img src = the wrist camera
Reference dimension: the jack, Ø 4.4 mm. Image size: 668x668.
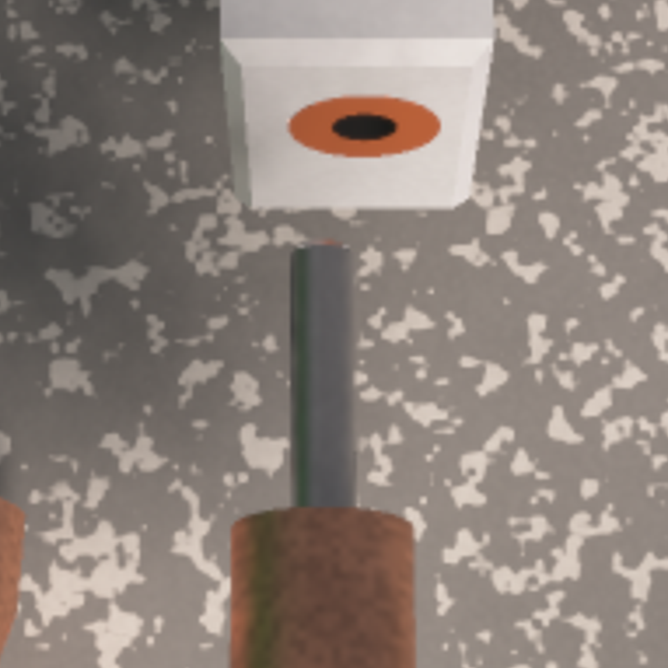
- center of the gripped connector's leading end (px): (322, 247)
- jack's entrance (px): (364, 126)
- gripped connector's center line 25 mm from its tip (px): (322, 644)
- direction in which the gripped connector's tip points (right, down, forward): [0.00, -0.96, 0.30]
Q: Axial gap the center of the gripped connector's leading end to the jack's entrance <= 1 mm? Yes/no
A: no
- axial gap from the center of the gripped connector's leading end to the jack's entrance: 10.2 mm
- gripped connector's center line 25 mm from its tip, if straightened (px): (322, 644)
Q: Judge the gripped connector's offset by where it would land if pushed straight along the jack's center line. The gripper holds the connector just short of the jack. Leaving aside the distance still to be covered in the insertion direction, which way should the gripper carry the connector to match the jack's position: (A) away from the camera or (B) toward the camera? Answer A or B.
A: A
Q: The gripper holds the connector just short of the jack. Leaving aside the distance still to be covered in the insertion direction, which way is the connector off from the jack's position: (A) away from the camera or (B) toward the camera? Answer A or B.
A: B
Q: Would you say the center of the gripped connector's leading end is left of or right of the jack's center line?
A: left
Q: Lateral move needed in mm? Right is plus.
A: 2.7 mm
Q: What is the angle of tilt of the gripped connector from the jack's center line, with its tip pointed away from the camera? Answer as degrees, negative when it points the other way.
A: 0.0
